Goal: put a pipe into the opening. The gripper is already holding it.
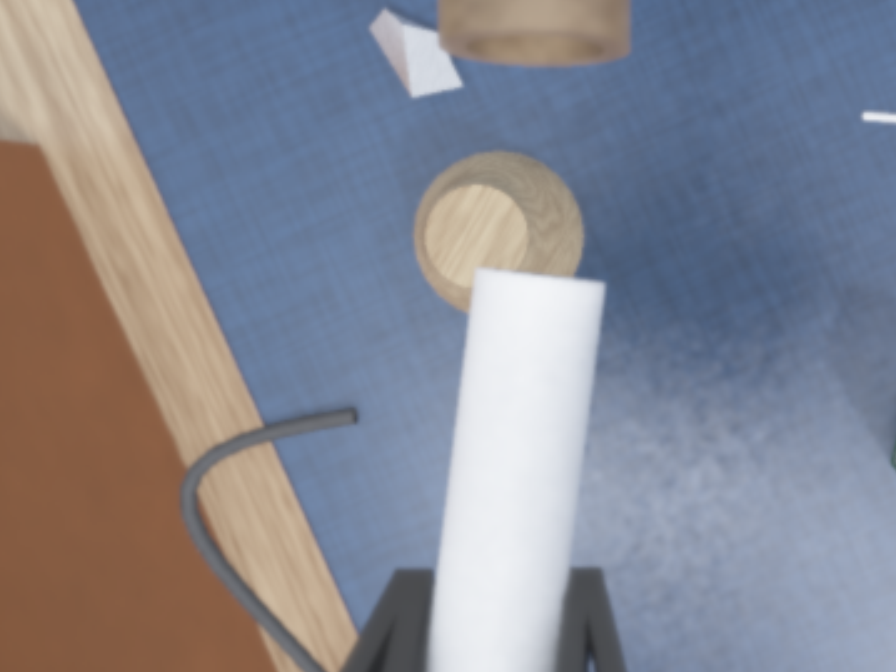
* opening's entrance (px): (535, 49)
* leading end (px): (541, 275)
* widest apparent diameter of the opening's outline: 139 px
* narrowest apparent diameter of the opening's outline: 27 px
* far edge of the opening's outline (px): (535, 61)
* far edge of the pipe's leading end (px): (541, 274)
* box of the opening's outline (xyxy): [465, 35, 604, 61]
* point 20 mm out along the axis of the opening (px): (535, 299)
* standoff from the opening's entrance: 18 mm
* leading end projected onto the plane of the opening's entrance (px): (541, 55)
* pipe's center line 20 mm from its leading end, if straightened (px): (540, 518)

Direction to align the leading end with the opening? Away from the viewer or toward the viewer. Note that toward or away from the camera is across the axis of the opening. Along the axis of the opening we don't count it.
toward

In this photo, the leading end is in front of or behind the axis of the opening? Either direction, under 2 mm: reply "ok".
behind

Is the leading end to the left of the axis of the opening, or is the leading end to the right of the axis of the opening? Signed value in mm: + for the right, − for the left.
0

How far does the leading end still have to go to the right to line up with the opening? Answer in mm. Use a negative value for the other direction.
0

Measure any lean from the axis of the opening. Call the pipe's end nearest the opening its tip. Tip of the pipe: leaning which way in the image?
Right
